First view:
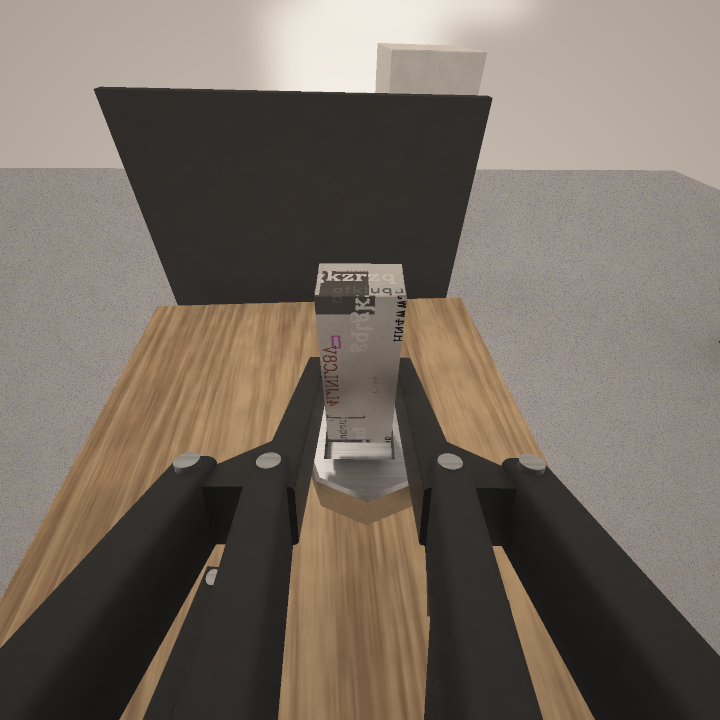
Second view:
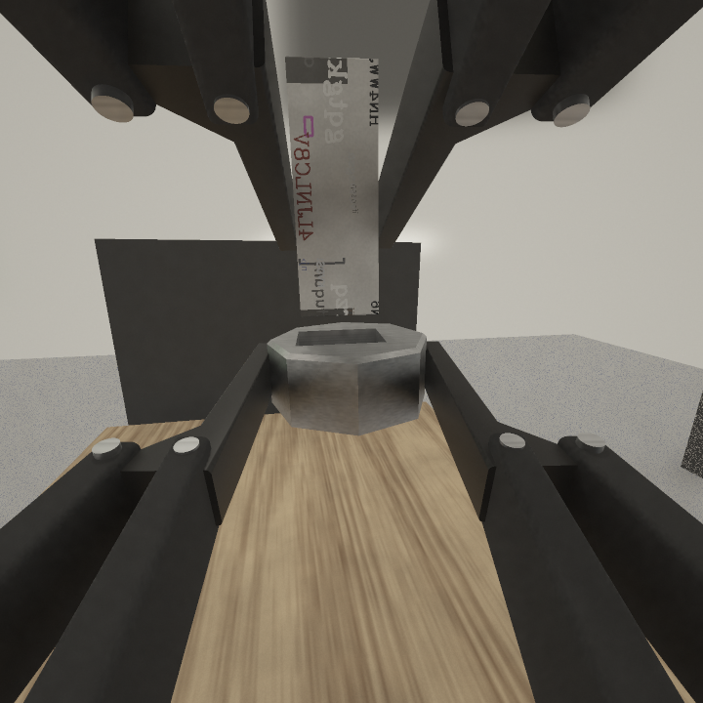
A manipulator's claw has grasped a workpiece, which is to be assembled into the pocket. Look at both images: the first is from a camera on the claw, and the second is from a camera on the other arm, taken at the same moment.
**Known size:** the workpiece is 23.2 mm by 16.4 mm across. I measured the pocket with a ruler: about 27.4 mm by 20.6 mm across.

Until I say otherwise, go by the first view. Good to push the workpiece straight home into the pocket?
Yes. It's lined up and straight, so guide it straight in.

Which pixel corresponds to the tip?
(359, 424)

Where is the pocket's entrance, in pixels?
(359, 436)

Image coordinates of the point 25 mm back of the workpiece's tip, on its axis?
(359, 381)

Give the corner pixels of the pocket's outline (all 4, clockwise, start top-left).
(327, 416), (391, 416), (394, 459), (323, 459)

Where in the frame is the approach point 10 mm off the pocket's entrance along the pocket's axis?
(359, 421)

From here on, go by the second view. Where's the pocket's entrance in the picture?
(339, 336)

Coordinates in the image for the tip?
(338, 311)

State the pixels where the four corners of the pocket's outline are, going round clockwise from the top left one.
(298, 331), (375, 328), (386, 342), (295, 346)

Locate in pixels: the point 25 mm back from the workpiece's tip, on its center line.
(335, 229)

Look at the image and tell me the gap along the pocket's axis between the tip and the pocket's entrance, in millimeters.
8.2

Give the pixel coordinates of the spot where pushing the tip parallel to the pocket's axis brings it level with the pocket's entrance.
(339, 336)

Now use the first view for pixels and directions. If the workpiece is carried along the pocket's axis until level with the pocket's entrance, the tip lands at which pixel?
(359, 436)
